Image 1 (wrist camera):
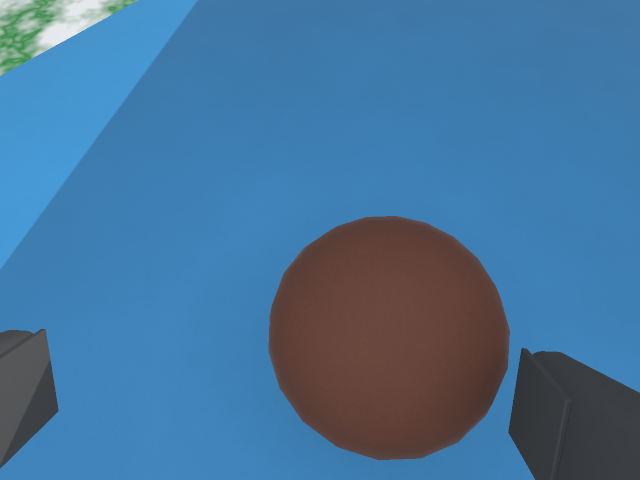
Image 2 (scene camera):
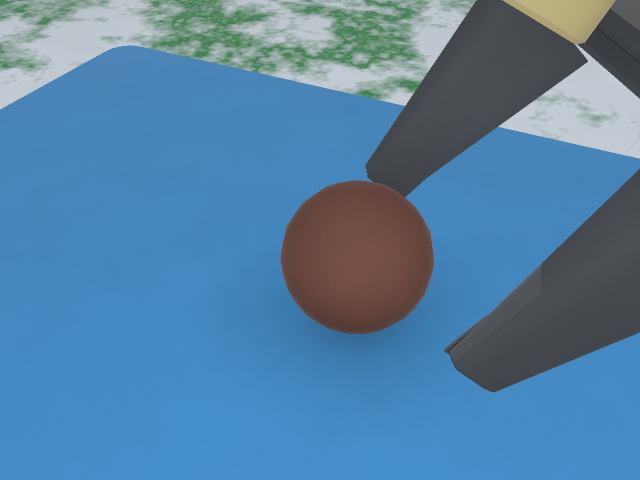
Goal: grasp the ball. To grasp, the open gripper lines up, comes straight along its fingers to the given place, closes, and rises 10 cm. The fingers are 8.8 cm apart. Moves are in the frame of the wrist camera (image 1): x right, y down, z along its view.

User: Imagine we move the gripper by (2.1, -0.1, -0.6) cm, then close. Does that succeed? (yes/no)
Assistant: no
